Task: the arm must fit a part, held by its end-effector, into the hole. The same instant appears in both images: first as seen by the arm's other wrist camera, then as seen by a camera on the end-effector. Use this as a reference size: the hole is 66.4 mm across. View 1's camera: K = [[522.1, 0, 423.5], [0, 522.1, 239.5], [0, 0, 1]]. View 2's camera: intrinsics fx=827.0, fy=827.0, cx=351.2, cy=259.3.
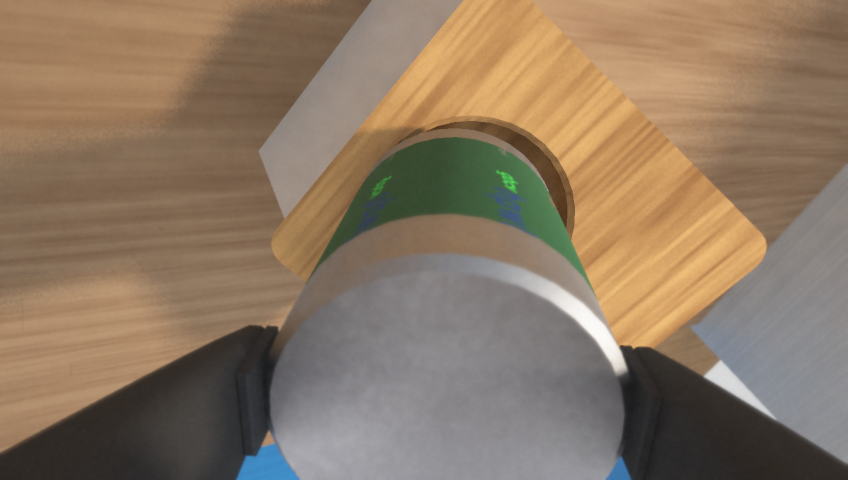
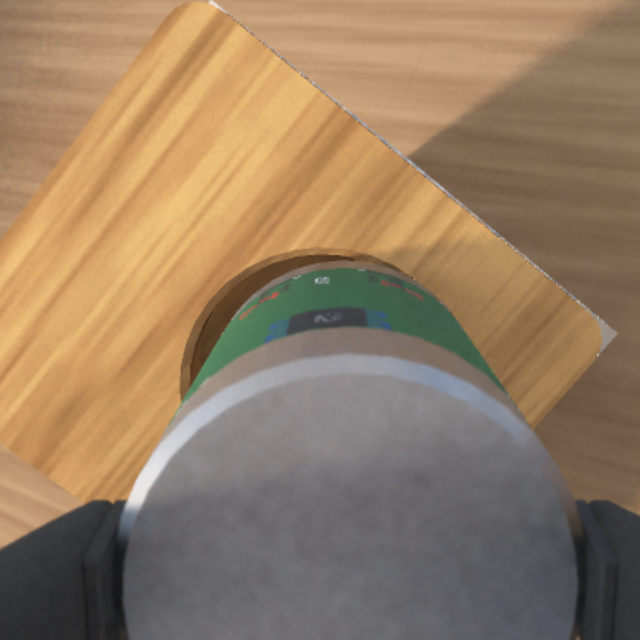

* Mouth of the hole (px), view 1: (468, 222)
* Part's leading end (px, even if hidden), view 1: (452, 224)
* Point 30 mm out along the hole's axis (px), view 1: (470, 258)
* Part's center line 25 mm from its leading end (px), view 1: (451, 258)
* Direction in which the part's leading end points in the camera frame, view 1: [0.07, -0.41, 0.91]
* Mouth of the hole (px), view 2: (323, 388)
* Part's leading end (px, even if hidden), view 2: (343, 391)
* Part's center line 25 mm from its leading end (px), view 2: (345, 426)
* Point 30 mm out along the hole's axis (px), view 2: (319, 437)
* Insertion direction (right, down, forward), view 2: [-0.01, -0.19, 0.98]
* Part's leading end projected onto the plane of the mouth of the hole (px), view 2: (344, 387)
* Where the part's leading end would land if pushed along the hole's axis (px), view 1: (452, 221)
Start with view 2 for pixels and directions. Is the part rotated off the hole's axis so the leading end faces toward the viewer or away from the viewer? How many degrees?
3° away
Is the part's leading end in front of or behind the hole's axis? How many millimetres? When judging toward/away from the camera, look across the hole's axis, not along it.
0.4 mm in front
